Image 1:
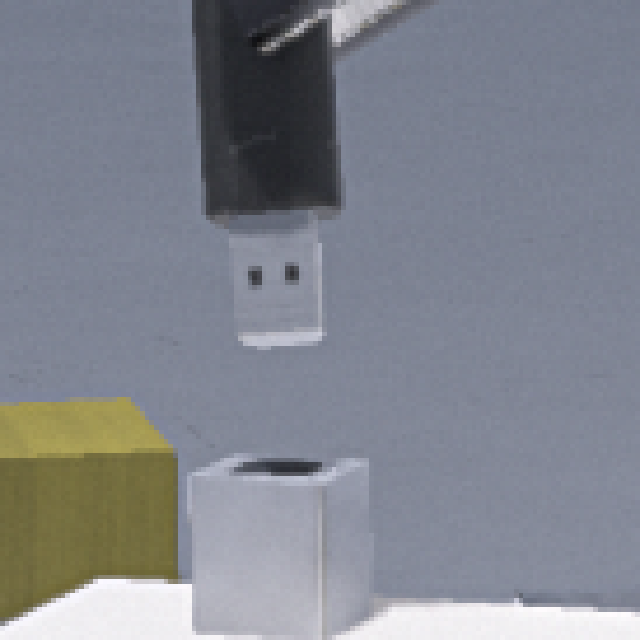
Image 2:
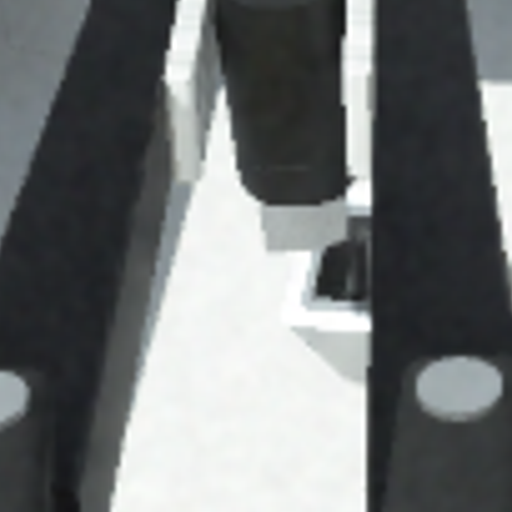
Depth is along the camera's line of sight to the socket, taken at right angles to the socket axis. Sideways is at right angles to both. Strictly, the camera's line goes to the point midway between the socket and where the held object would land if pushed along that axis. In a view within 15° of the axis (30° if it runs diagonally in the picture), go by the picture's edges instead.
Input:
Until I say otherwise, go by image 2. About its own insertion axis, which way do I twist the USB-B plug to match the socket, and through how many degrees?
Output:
Clockwise, through 14 degrees.
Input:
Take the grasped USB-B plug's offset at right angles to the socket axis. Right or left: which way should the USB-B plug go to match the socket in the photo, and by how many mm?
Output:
Right, 0.7 mm
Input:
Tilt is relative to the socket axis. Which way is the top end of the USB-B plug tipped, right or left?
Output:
It's tipped right.
